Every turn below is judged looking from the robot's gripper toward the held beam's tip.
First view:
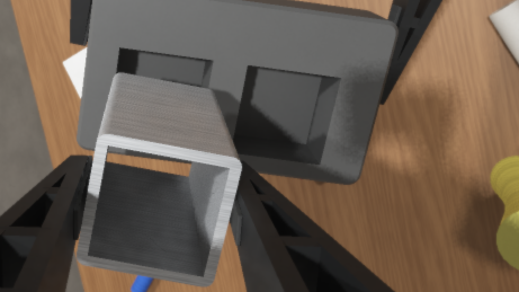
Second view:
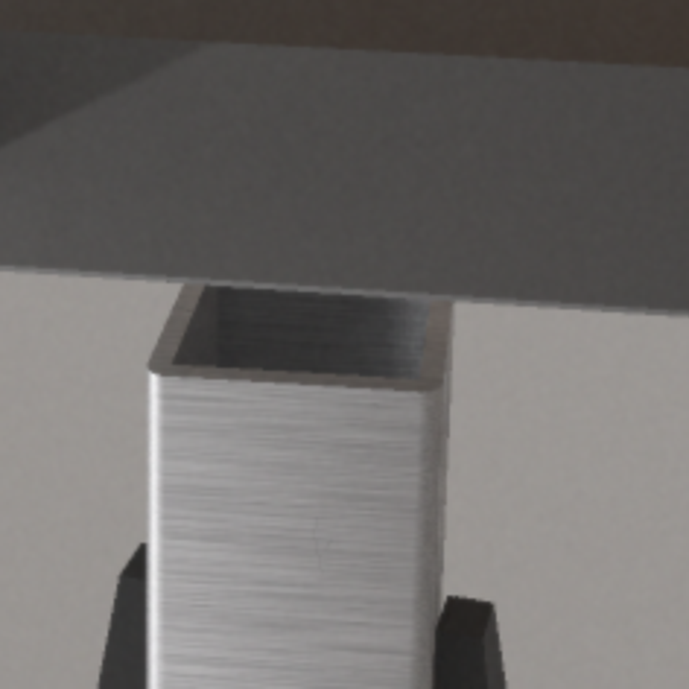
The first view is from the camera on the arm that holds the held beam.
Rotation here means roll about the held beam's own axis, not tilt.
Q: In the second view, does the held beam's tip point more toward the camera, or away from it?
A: toward

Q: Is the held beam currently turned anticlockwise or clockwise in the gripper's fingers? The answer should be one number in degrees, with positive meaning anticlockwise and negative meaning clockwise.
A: -9

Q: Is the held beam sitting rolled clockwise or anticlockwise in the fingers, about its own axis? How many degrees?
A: clockwise, 9°
